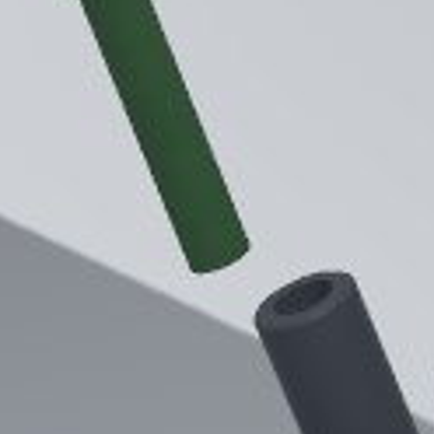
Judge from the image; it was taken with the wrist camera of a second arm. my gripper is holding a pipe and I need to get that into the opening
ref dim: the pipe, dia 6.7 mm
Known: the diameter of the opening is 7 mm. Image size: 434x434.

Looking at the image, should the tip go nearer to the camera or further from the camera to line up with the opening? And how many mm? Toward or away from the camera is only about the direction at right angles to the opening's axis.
3 mm further
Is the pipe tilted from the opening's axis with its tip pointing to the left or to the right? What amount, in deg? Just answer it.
1° left
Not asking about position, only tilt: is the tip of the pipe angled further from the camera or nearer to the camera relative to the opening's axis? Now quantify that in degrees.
1° further
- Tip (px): (220, 256)
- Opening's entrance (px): (302, 297)
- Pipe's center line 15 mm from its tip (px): (167, 128)
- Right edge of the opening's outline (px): (332, 283)
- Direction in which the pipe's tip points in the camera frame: [0.36, 0.92, 0.16]
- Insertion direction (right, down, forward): [0.37, 0.92, 0.16]
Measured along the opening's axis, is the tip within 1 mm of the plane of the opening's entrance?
No
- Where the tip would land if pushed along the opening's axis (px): (252, 332)
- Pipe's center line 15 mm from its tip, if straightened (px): (165, 128)
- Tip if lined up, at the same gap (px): (271, 222)
